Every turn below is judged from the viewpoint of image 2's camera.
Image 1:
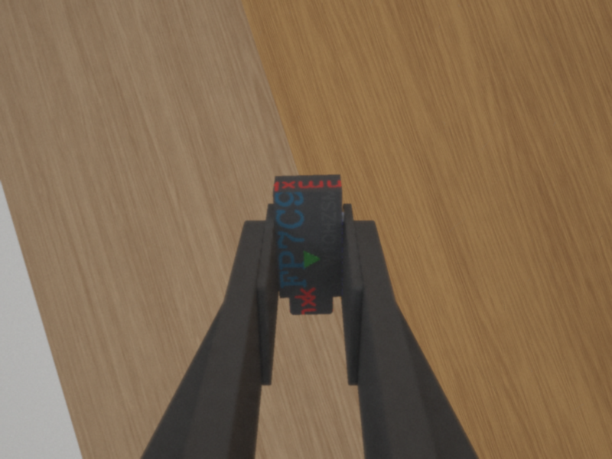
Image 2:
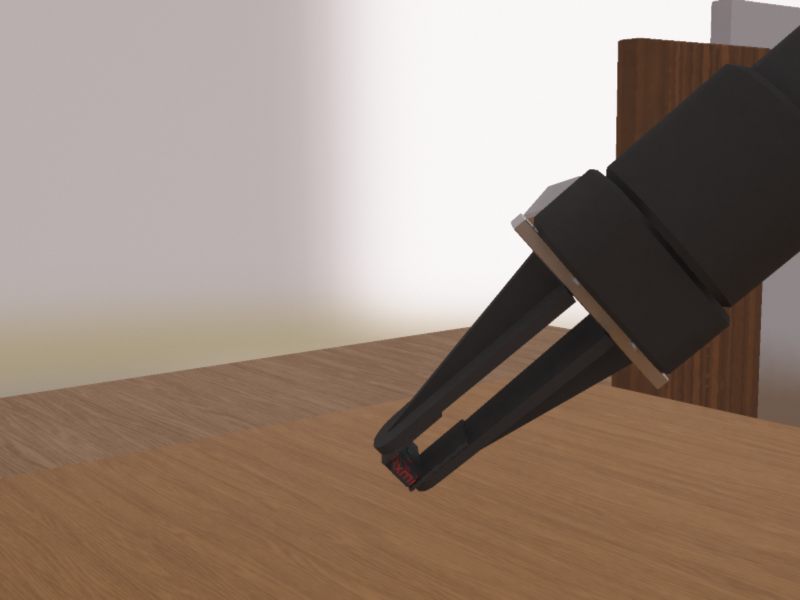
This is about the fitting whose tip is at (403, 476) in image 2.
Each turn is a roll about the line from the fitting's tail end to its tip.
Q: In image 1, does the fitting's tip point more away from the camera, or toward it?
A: Away
